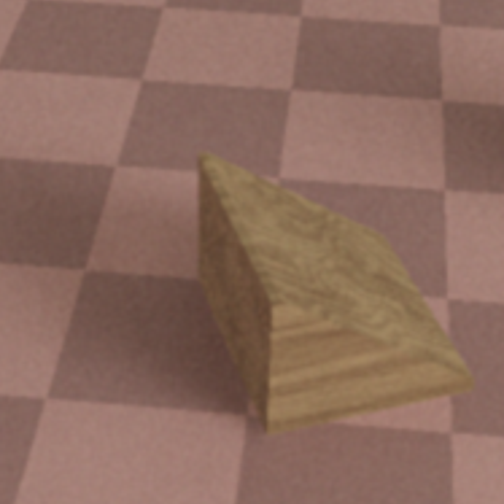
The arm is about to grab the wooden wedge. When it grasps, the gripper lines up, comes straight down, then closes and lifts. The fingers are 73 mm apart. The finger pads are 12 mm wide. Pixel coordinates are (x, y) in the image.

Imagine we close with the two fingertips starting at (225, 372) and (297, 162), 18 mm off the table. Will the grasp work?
No
